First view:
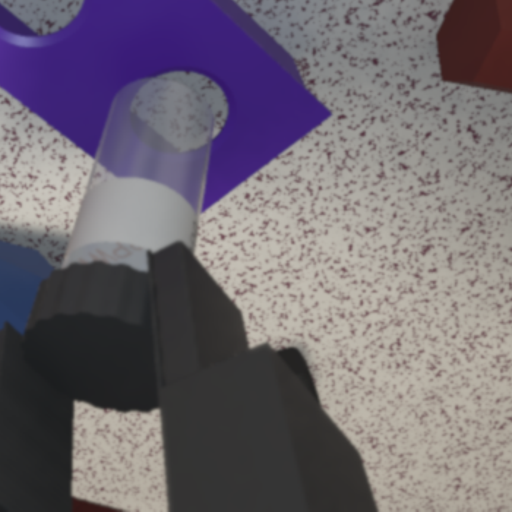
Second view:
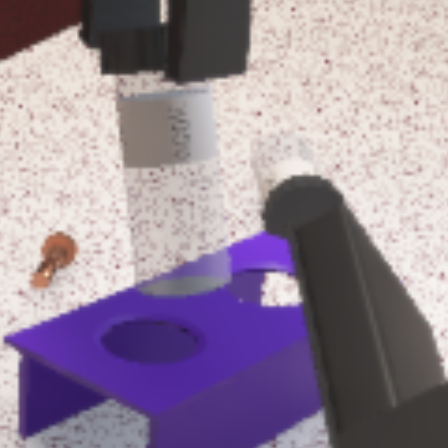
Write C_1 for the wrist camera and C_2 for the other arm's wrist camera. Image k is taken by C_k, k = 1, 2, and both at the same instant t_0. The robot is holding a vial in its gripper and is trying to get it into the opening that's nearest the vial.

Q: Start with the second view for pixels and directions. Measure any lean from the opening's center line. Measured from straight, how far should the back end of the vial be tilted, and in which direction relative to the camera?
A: 12°, toward the camera

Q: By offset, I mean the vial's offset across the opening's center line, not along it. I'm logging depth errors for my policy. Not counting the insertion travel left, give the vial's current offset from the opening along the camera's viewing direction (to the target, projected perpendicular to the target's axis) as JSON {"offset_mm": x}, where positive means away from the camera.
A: {"offset_mm": 6}

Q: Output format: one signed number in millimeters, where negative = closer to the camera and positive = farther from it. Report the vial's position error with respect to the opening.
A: 6

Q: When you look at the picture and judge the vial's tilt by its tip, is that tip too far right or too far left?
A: The tip is too far right.

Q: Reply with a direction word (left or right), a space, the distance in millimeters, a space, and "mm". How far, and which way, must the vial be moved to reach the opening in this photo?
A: left 7 mm

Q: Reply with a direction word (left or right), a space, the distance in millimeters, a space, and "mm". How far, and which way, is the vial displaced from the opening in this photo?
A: right 7 mm

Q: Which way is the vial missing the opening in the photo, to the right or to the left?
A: It's missing it to the right.
